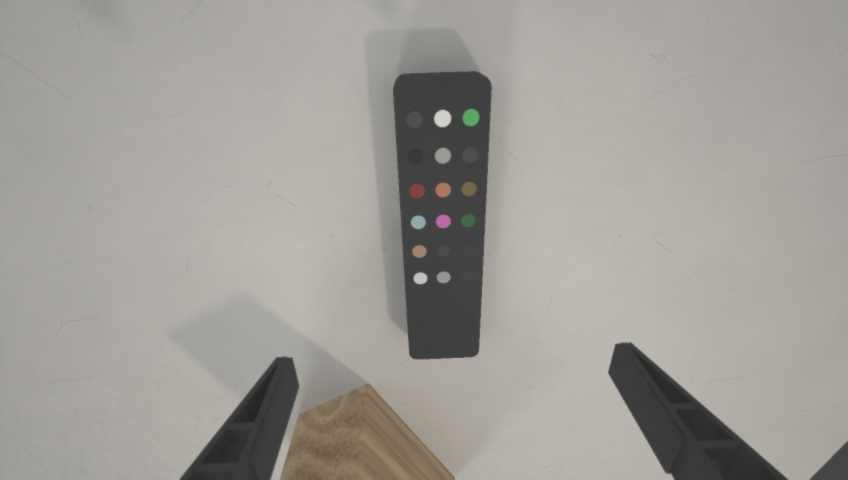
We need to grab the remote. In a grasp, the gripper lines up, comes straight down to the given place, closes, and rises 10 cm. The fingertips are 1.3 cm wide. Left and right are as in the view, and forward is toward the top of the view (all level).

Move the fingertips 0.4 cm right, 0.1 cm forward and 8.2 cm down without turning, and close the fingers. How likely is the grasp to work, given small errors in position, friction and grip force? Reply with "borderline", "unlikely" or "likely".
borderline

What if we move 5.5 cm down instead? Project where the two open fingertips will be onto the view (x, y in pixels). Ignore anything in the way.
(328, 275) and (554, 266)
